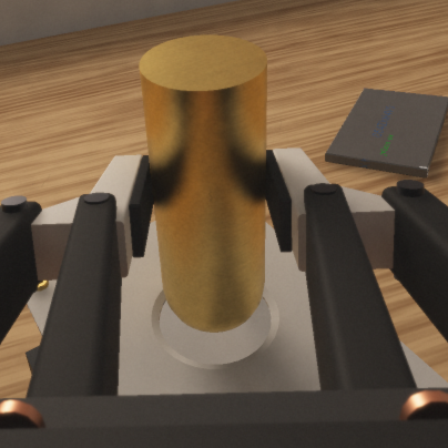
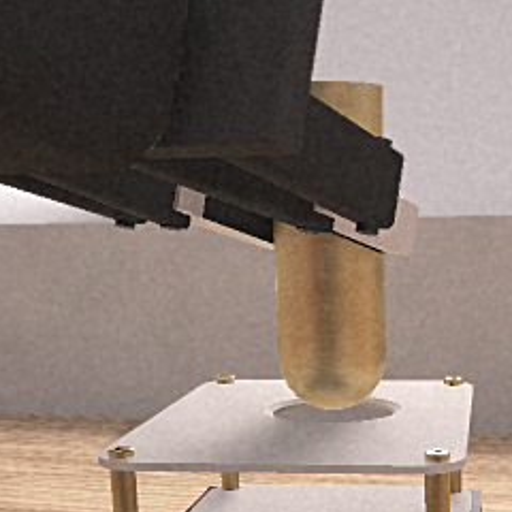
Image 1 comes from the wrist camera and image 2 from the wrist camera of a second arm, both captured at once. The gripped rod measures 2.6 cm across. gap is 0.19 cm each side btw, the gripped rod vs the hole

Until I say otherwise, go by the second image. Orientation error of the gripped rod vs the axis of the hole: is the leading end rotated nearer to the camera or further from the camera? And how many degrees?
0 degrees
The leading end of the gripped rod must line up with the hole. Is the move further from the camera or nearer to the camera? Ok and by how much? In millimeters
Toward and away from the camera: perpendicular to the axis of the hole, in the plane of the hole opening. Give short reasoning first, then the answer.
The second image: leading end at [333, 408], hole at [333, 408]
The first image: leading end at [214, 313], hole at [214, 313]
Let g be the gap along the axis, d the offset away from the second image's camera, and s the offset to the right in the second image
s ≈ 0.0 mm
In the second image it looks 0.1 mm out along the axis: 0.98 g + 0.19 d = 0.1
In the first image it looks 0.0 mm across the axis (right is positive): -0.64 d + 0.77 s = 0.0
Solving: g = 0.1 mm, d = 0.0 mm
=> 0.0 mm
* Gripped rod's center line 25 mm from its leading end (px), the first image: [211, 242]
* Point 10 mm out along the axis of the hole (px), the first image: [213, 286]
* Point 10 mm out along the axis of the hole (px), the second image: [332, 368]
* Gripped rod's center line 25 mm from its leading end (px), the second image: [331, 305]
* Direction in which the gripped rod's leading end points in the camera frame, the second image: [0.00, 0.96, 0.26]
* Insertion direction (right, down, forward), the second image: [0.00, 0.96, 0.26]
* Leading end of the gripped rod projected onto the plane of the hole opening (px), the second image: [333, 408]
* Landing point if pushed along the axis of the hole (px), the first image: [214, 313]
